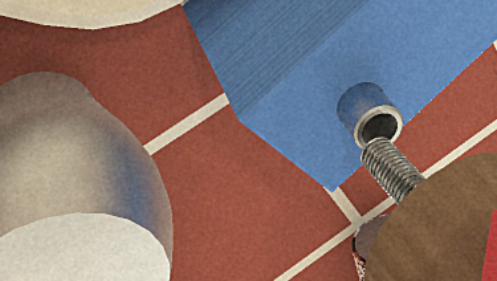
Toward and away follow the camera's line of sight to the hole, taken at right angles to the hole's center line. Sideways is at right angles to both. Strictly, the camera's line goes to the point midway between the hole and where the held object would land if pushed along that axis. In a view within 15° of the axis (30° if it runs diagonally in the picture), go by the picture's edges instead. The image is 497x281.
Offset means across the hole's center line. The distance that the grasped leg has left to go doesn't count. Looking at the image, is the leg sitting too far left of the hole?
Yes

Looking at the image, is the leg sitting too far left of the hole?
Yes

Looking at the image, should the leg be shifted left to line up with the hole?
No

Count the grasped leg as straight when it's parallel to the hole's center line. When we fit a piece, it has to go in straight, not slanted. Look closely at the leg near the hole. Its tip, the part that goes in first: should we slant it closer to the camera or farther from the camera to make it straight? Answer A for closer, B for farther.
B

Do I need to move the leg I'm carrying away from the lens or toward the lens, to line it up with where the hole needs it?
I need to move it toward the lens.

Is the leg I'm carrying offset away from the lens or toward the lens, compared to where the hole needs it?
It's offset away from the lens.

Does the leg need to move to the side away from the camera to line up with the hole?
No

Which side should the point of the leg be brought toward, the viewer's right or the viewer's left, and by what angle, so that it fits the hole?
The viewer's right, 5°

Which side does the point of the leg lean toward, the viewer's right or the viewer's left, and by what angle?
The viewer's left, 5°

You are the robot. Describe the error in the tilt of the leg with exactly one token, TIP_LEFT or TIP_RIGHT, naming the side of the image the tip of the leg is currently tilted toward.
TIP_LEFT
